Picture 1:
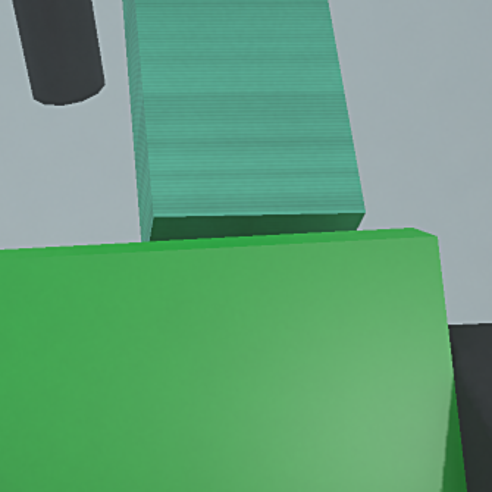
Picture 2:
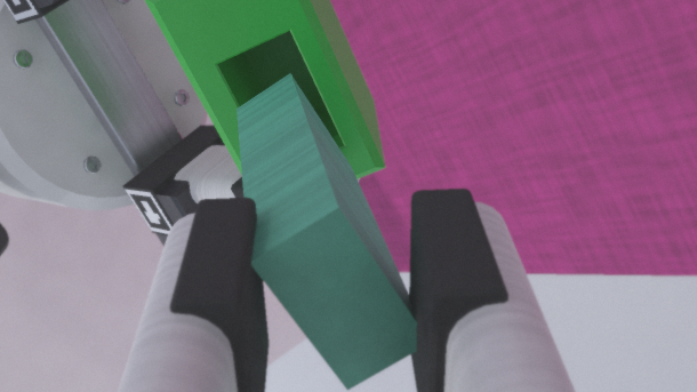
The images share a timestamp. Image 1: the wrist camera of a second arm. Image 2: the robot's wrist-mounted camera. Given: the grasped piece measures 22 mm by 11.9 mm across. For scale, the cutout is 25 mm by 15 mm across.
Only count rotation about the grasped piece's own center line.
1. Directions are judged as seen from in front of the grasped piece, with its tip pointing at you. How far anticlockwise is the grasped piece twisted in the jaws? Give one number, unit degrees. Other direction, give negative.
-29

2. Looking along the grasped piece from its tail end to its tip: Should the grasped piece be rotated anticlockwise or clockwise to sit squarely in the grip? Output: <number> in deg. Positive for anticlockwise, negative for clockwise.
-29
